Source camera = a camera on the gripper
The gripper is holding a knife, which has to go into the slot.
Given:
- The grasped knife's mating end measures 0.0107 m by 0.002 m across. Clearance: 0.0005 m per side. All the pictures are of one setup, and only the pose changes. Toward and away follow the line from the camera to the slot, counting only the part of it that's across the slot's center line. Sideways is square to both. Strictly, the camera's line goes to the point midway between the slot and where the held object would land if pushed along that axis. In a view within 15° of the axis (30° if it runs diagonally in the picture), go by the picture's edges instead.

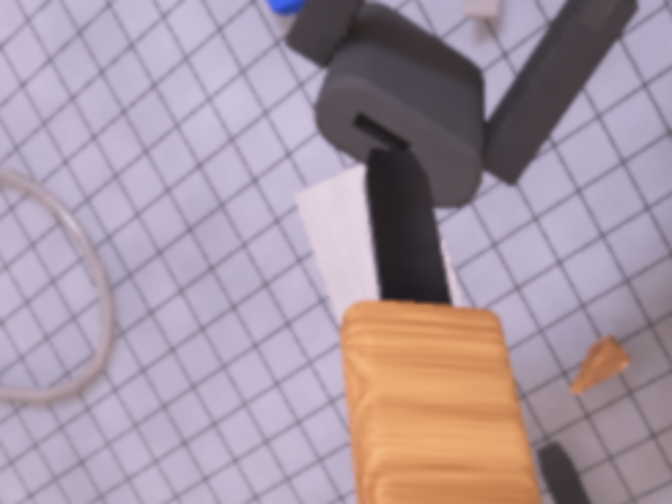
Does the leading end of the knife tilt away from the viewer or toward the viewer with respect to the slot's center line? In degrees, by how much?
Toward, 12°

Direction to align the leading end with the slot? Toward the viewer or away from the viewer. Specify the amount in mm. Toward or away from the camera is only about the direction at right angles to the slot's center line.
Away, 6.8 mm

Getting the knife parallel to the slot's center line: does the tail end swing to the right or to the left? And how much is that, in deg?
Left, 12°

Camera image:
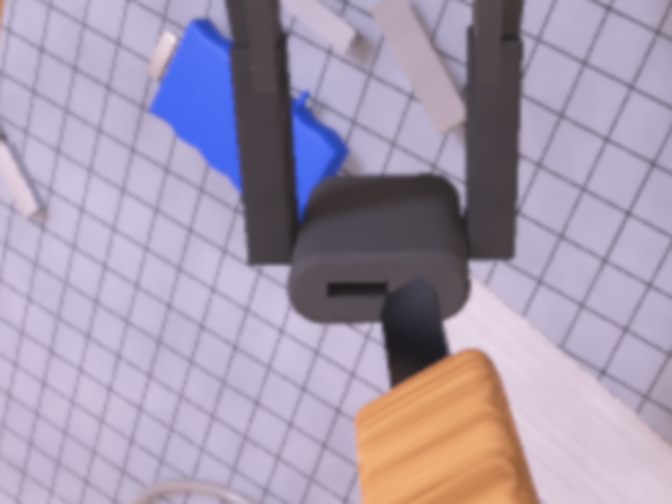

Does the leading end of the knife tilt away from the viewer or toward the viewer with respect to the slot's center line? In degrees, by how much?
Toward, 3°

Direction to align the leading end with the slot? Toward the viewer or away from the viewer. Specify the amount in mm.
Away, 3.7 mm

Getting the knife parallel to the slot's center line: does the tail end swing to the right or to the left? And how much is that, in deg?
Left, 5°

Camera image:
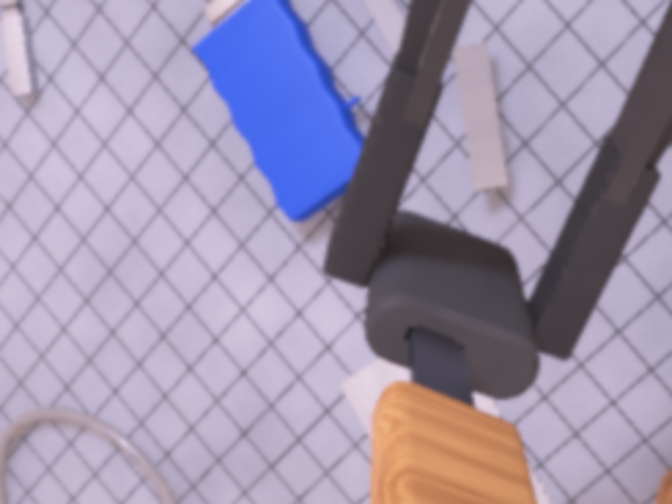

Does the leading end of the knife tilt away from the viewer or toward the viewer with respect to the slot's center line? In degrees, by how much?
Away, 3°

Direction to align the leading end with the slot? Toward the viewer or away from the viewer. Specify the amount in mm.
Away, 3.2 mm

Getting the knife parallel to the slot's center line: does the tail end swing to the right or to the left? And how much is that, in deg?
Left, 1°

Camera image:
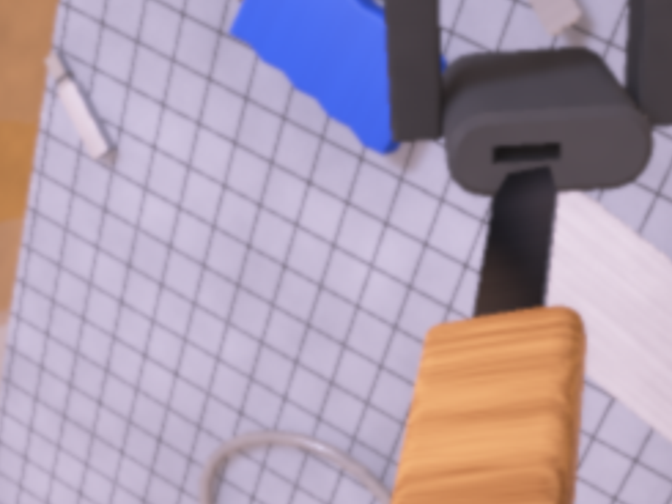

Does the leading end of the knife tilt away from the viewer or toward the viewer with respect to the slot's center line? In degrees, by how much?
Toward, 13°

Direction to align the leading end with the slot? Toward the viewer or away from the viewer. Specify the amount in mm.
Toward, 2.2 mm

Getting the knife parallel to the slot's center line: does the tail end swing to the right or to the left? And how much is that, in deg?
Right, 14°

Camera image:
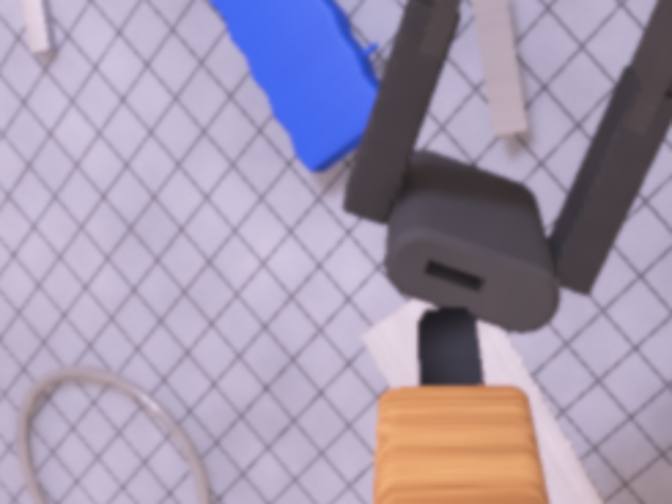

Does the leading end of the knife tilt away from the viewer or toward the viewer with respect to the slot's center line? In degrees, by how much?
Away, 1°

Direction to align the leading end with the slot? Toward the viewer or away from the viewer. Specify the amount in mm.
Toward, 2.3 mm

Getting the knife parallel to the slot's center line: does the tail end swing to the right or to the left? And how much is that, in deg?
Left, 1°

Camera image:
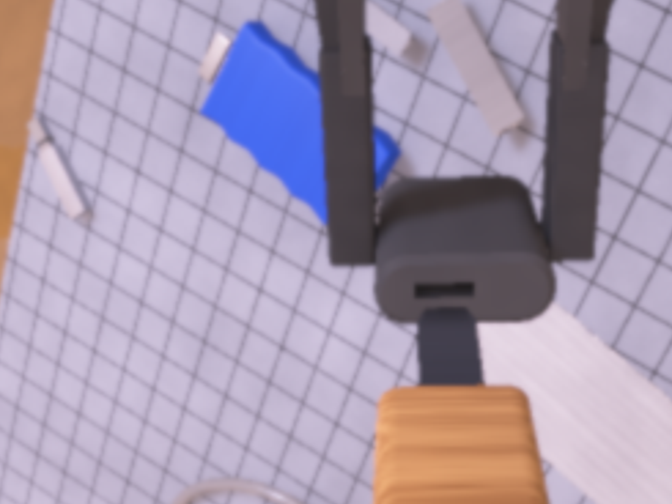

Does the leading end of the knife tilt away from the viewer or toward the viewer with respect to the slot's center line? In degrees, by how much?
0°

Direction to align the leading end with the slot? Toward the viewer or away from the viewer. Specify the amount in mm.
0.0 mm

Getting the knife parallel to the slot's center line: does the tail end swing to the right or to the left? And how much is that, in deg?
0°

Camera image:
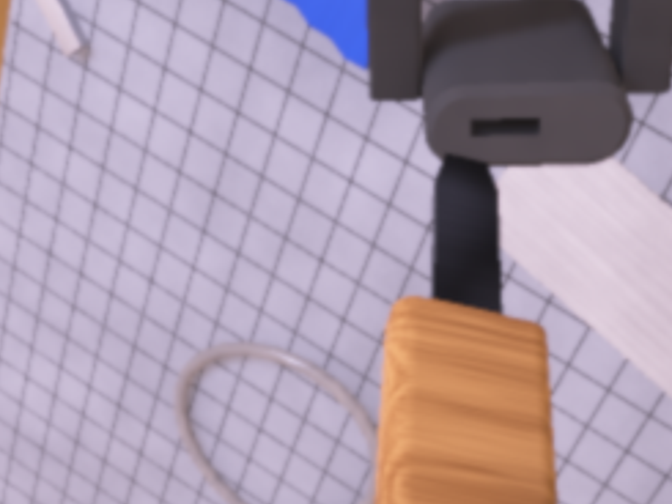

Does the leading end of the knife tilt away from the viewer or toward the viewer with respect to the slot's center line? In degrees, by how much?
Toward, 12°

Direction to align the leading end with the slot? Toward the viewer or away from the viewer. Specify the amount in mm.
Toward, 2.7 mm

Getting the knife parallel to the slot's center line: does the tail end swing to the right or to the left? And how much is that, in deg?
Right, 4°

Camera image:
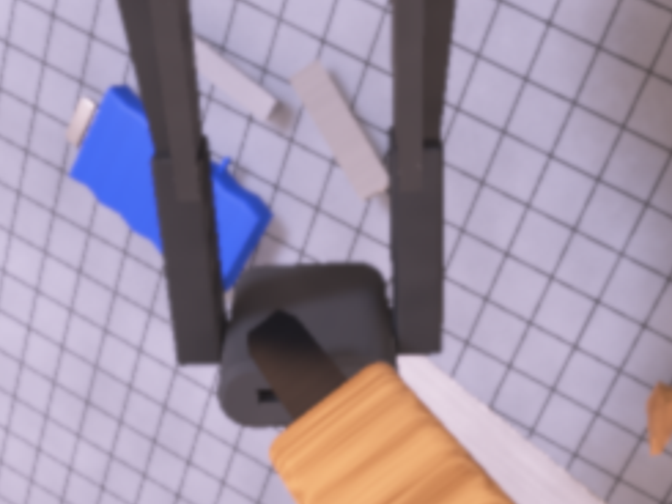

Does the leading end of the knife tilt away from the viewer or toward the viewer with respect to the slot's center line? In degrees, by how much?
Away, 2°

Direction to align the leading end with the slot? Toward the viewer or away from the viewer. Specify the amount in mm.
Away, 14.7 mm

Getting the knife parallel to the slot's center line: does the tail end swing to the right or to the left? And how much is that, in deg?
Left, 17°
